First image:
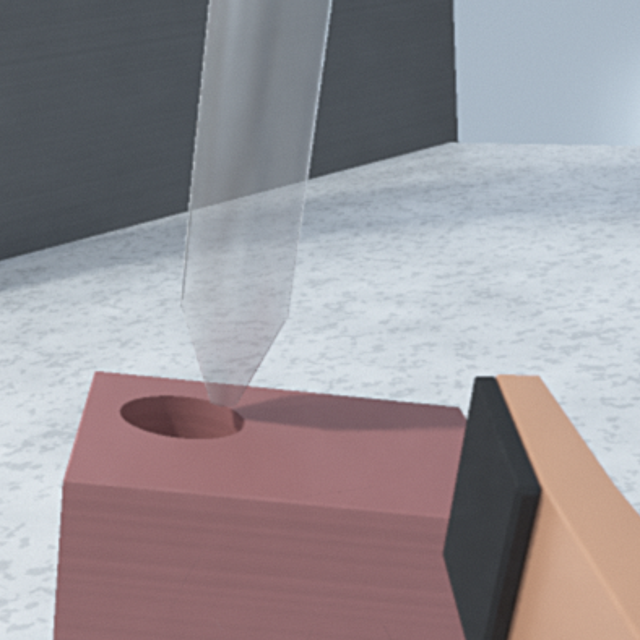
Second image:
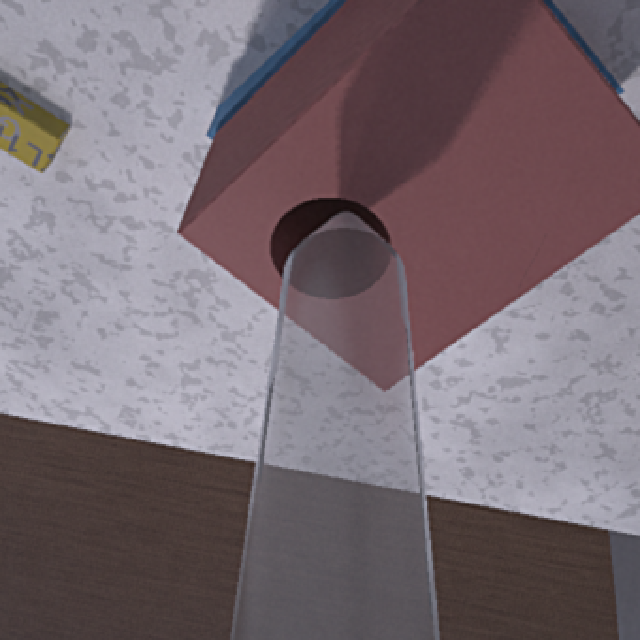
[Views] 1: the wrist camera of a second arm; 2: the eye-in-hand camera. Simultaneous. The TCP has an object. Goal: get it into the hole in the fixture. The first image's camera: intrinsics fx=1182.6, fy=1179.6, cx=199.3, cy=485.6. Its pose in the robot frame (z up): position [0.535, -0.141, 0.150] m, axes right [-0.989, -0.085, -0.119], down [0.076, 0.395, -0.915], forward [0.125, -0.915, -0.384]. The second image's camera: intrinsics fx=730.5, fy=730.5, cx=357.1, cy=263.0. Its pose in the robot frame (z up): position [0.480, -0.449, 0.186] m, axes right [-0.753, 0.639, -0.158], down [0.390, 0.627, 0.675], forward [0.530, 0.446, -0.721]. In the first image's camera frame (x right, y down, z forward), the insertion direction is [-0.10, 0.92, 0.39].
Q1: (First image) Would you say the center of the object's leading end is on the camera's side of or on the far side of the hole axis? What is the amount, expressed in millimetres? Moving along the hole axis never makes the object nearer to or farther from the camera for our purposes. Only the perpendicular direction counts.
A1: 4.1 mm to the far side
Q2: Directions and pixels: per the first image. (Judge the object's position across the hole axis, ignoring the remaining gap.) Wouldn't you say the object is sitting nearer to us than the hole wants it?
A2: No
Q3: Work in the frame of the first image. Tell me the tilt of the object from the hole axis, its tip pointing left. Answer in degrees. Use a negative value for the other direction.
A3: 0
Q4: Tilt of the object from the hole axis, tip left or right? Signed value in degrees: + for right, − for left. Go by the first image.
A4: 0
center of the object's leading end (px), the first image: (223, 402)
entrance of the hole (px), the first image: (182, 416)
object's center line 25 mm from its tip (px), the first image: (236, 290)
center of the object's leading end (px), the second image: (346, 223)
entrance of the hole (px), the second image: (330, 250)
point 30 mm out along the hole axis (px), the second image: (325, 336)
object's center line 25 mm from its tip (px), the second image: (344, 292)
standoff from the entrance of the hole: 2.8 mm
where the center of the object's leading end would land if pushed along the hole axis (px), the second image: (346, 216)
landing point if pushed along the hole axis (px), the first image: (222, 414)
